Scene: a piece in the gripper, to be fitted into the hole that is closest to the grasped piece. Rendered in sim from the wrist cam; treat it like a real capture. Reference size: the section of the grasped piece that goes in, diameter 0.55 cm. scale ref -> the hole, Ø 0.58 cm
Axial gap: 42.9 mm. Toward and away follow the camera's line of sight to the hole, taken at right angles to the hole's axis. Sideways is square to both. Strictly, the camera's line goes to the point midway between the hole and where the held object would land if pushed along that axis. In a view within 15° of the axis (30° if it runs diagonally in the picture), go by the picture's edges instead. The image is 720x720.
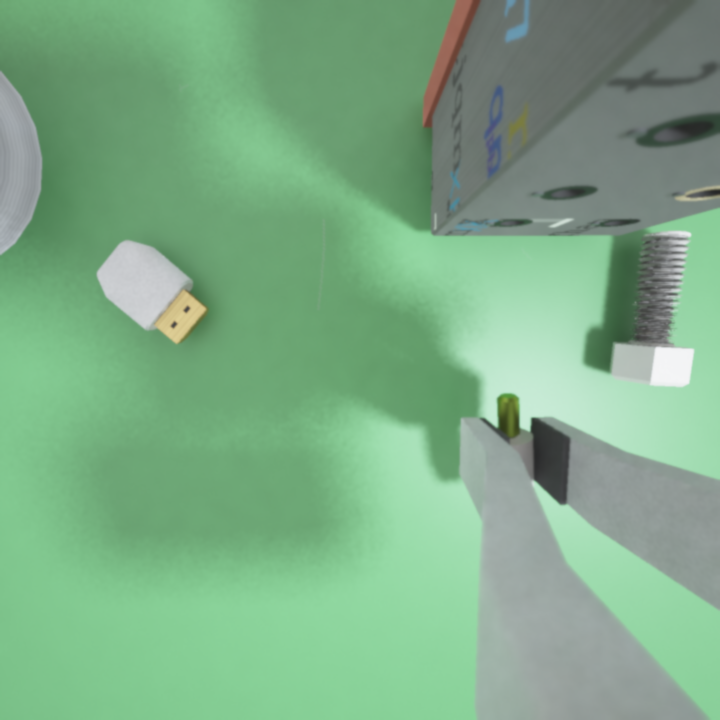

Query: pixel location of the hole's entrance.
[512, 222]
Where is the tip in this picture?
[507, 395]
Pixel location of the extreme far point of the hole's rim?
[512, 225]
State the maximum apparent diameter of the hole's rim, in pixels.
25 px
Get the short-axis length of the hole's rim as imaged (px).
4 px
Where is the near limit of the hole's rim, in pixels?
[512, 220]
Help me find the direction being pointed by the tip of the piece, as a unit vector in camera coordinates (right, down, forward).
[-0.11, -0.96, -0.24]
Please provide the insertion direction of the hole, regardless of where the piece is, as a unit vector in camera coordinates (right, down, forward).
[0.00, -0.99, -0.12]
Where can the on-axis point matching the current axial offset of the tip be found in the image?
[505, 392]
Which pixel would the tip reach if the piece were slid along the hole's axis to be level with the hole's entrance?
[515, 220]
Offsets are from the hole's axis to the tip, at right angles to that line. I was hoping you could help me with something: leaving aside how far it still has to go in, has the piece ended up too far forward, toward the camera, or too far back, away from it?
forward
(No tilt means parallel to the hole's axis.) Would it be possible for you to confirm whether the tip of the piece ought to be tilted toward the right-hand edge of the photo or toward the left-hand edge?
It ought to be tilted toward the right-hand edge.
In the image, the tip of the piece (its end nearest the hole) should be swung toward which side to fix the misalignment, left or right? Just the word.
right
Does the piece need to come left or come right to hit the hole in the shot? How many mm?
Left, 0.6 mm
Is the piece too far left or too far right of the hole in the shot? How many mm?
Right, 0.6 mm
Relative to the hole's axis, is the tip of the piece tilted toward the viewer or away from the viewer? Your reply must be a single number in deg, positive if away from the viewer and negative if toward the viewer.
-9
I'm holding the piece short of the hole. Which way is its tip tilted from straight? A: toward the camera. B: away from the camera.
A
